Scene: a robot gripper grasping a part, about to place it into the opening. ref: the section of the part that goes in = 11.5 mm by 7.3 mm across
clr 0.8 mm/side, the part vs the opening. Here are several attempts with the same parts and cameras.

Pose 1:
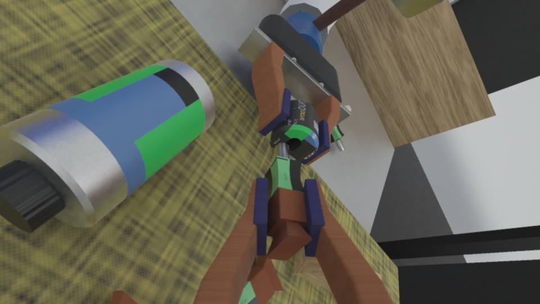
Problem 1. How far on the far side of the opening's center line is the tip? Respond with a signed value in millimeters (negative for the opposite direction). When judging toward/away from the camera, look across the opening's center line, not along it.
-5
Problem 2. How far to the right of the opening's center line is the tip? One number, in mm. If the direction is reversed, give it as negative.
-7
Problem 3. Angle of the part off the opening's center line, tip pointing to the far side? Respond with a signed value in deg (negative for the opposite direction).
-4
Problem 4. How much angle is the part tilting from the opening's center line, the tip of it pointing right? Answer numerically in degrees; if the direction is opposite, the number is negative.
-7
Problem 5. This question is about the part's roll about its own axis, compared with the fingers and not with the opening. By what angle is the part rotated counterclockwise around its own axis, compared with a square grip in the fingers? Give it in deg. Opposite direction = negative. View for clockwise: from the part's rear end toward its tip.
-19
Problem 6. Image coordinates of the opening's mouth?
(292, 145)
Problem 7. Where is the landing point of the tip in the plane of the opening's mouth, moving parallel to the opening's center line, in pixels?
(282, 138)
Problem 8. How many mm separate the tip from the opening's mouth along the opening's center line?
10 mm

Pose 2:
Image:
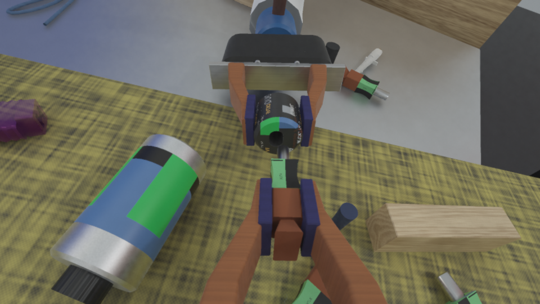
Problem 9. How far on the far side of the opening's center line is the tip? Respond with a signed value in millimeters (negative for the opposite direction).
0
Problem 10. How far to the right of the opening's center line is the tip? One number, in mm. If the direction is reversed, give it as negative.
4
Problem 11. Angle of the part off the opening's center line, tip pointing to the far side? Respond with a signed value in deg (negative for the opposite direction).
0
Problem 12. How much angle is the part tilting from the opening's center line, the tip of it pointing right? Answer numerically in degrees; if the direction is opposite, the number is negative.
0
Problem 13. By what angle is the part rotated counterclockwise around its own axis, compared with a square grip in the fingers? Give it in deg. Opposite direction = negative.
0
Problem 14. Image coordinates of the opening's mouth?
(276, 139)
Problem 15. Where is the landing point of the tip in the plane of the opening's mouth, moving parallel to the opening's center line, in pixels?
(282, 139)
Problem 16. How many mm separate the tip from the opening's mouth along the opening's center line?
12 mm

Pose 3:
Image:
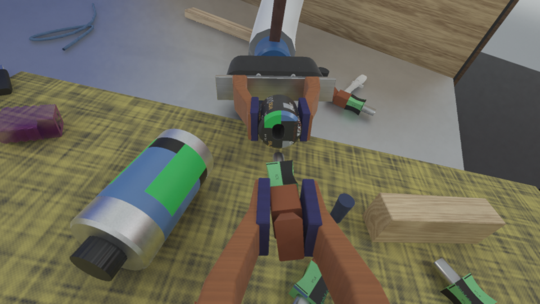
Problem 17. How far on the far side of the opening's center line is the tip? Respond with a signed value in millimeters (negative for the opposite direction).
1
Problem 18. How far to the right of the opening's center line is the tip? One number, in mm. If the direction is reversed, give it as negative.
-2
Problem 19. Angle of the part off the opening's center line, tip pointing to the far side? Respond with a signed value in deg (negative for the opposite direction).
1
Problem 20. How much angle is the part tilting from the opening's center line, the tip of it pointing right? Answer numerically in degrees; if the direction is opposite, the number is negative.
-2
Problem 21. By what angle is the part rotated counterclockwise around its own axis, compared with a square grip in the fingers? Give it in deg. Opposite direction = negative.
8
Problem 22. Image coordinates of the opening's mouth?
(278, 132)
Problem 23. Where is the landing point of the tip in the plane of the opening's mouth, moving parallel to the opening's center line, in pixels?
(276, 133)
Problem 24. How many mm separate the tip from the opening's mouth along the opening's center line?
31 mm

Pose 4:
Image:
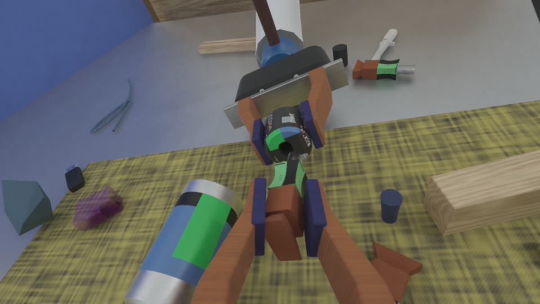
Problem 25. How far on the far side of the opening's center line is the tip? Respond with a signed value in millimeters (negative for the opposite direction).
-2
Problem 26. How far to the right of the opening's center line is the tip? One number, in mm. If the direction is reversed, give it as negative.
5
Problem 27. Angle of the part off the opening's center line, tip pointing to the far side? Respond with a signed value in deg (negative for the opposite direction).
1
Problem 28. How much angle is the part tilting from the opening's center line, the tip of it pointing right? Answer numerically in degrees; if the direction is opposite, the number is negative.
10
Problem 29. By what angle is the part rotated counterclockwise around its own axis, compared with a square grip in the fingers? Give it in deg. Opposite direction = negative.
24
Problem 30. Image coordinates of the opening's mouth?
(286, 149)
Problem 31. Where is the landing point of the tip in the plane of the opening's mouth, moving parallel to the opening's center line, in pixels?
(294, 147)
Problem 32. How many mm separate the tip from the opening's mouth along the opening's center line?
12 mm

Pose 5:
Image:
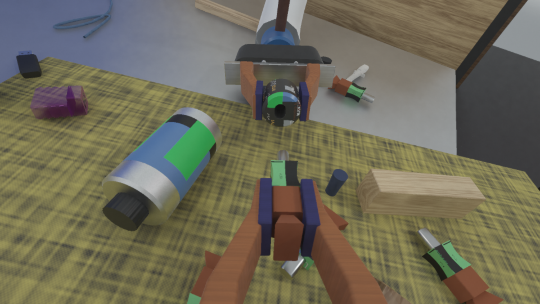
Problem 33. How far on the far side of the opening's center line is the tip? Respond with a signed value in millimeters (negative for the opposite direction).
0
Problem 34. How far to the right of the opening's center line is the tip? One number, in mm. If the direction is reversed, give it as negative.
0
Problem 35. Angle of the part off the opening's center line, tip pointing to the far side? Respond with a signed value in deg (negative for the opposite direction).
0
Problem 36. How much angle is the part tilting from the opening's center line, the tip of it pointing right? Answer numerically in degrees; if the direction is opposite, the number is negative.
0
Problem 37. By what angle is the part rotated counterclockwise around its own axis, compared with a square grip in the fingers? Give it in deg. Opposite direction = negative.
0
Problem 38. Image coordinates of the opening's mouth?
(280, 111)
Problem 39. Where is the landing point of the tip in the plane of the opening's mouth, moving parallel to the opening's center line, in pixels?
(280, 111)
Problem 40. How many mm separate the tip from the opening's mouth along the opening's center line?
61 mm
